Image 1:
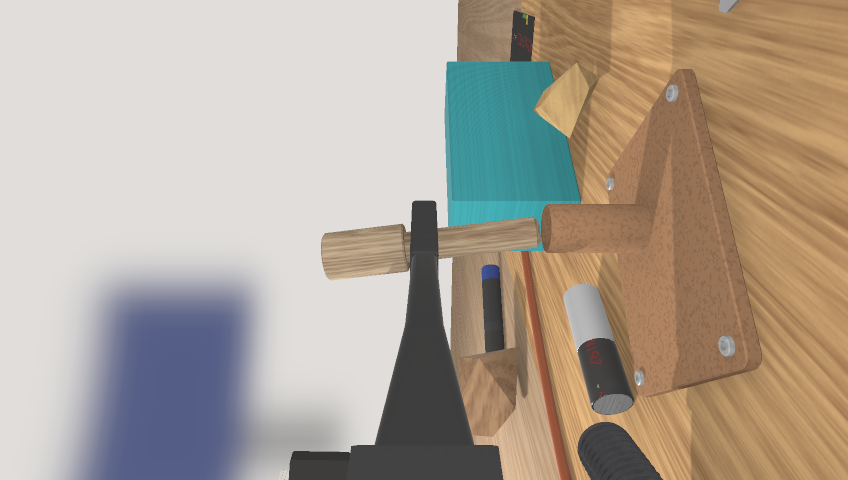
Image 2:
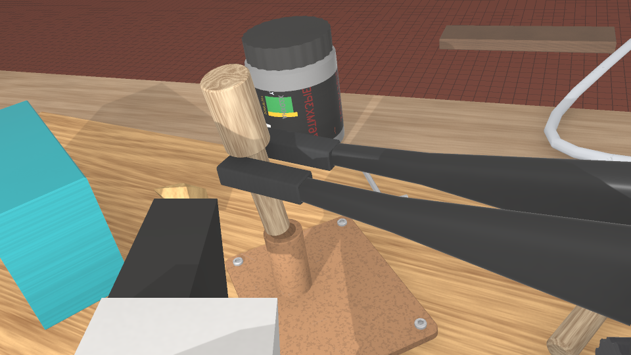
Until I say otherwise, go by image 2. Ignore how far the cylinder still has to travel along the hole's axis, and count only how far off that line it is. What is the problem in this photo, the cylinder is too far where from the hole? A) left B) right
A

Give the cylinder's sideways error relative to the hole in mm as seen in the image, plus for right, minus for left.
-2 mm

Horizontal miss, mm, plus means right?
-2 mm

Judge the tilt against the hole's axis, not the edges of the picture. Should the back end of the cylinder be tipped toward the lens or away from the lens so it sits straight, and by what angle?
Away from the lens, 6°

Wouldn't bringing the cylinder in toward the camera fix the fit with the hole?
No

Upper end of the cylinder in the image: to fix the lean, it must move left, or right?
right

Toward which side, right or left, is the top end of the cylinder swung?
left
